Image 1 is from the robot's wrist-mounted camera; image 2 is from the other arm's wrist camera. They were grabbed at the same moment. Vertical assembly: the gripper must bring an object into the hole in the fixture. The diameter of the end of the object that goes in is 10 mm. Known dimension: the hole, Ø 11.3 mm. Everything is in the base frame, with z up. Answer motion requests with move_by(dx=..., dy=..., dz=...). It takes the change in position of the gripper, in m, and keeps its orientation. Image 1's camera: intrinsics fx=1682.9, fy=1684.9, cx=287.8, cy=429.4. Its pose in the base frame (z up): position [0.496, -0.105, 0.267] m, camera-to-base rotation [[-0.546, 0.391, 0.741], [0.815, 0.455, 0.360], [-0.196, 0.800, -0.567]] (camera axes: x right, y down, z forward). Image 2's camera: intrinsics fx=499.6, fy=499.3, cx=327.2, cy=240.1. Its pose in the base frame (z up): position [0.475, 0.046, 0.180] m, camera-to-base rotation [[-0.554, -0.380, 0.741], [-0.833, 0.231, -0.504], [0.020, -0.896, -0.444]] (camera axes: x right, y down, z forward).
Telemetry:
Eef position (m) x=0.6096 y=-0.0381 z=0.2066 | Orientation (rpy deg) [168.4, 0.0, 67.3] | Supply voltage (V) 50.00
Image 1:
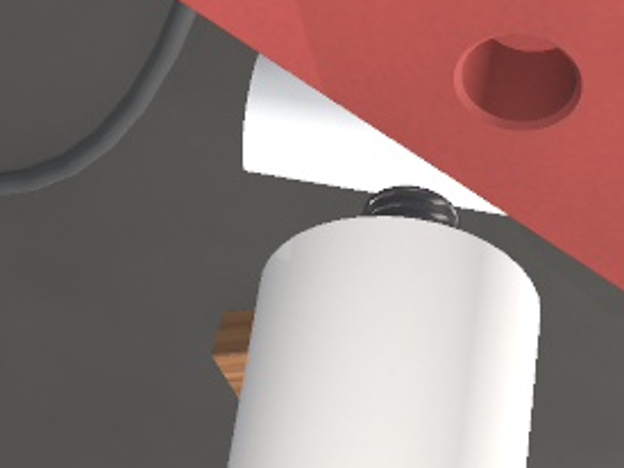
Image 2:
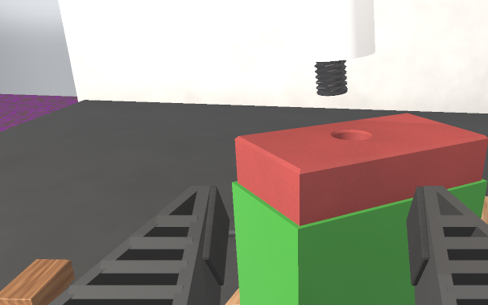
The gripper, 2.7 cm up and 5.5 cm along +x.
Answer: move_by(dx=0.0550, dy=0.0000, dz=0.0270)
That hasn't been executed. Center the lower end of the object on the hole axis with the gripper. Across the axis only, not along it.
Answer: move_by(dx=-0.0129, dy=0.0015, dz=0.0000)
